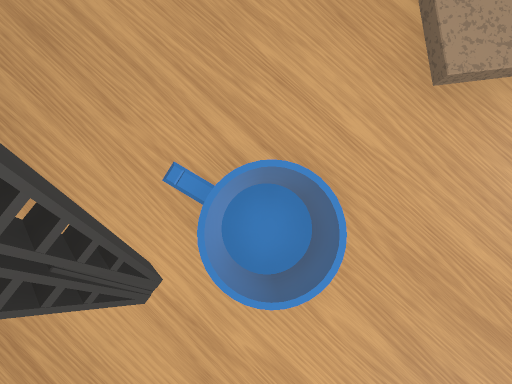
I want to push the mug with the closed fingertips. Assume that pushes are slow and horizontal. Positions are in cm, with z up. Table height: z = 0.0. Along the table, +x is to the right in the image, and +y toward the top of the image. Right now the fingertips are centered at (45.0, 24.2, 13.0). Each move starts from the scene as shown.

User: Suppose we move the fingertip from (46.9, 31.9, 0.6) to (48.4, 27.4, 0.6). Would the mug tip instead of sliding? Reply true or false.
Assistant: false

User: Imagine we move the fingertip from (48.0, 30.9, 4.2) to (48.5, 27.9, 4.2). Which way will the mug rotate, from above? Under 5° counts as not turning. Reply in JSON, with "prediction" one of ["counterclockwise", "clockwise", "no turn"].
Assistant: {"prediction": "no turn"}
